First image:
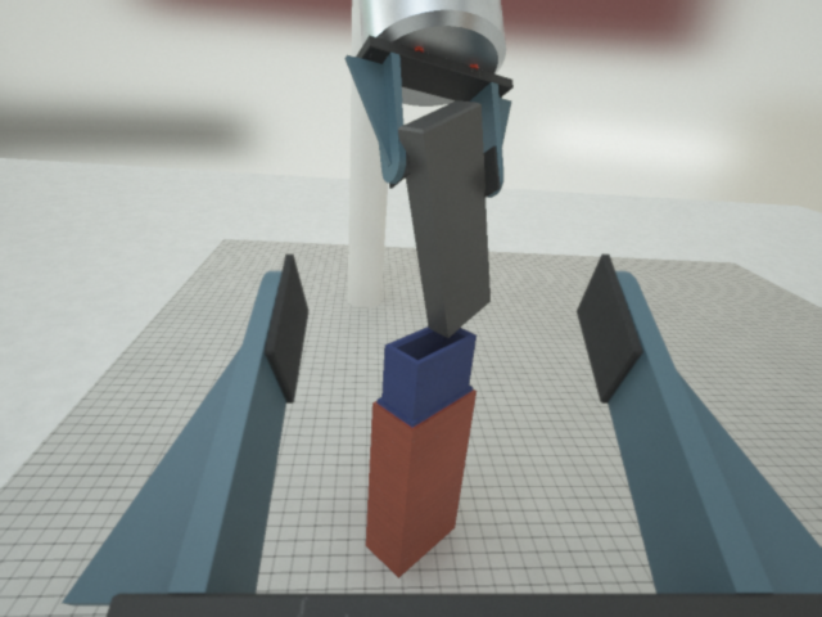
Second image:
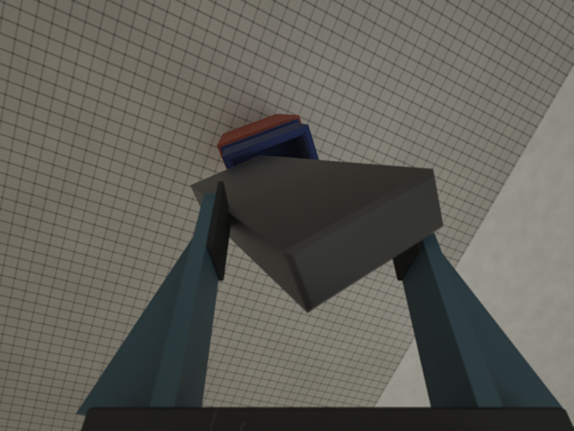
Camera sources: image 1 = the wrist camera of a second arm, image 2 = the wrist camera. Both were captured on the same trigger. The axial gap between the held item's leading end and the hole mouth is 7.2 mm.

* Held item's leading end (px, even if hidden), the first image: (460, 316)
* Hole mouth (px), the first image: (432, 339)
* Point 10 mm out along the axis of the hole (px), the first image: (433, 324)
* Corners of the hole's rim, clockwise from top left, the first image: (395, 345), (445, 323), (466, 334), (417, 358)
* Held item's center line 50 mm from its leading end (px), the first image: (453, 247)
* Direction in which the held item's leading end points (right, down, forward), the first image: [0.14, 0.79, 0.60]
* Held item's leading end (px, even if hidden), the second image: (231, 182)
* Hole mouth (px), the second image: (273, 162)
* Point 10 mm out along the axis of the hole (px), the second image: (275, 165)
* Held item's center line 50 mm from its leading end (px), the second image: (262, 194)
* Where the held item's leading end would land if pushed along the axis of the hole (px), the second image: (231, 180)
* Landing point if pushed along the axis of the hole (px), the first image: (459, 326)

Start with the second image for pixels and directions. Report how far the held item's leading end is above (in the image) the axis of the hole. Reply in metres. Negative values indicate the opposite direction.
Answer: -0.010

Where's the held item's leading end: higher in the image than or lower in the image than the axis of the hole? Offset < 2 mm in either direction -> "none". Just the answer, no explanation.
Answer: Lower

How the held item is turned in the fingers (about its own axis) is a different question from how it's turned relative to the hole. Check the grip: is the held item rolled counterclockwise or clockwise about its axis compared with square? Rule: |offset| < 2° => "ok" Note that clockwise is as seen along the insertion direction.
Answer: Counterclockwise

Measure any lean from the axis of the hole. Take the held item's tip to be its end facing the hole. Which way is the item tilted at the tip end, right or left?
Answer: Left

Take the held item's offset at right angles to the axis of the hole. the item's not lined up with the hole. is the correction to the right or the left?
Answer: to the right

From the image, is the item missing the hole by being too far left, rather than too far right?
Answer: Yes

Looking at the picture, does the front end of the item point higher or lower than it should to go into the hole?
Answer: lower

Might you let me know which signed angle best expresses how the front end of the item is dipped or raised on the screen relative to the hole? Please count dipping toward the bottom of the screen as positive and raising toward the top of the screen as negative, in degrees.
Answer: +5°

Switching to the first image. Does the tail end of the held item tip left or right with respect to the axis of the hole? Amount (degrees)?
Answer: Left, 11°

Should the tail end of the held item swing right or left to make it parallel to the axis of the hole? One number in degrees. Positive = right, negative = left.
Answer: +11

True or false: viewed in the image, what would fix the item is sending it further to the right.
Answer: False

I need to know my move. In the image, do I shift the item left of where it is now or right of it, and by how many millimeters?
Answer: Left of it, 15 mm
